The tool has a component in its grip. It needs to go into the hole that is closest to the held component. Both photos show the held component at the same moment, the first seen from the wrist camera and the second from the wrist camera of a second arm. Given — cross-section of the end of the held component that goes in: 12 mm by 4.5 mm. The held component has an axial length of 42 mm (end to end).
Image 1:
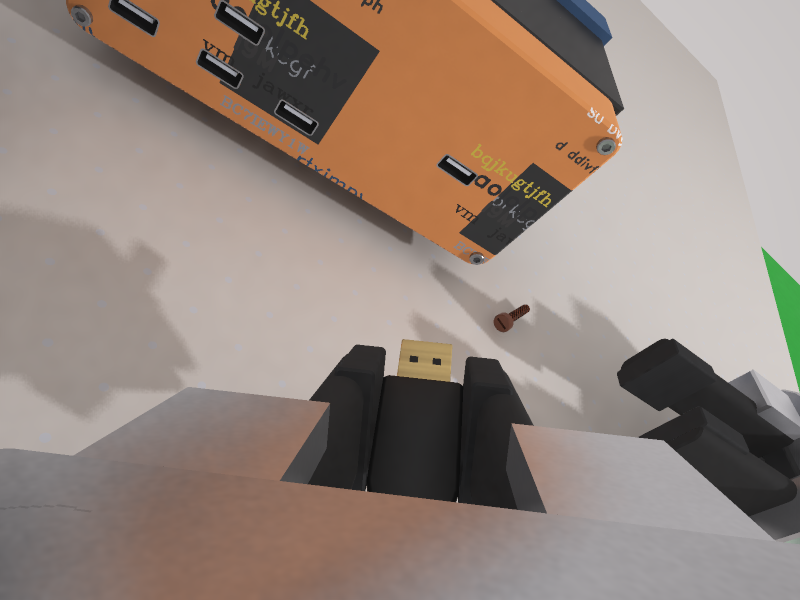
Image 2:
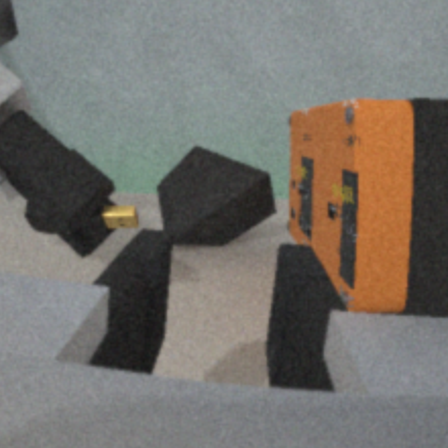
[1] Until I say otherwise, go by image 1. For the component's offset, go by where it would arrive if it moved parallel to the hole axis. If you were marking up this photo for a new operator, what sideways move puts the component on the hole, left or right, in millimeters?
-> Right, 4.2 mm

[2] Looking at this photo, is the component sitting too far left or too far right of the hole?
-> It's sitting too far left.

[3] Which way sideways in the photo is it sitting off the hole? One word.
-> left

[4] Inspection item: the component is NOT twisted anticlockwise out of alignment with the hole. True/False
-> False

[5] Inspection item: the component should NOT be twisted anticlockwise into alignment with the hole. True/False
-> True

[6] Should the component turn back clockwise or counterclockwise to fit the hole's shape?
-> clockwise
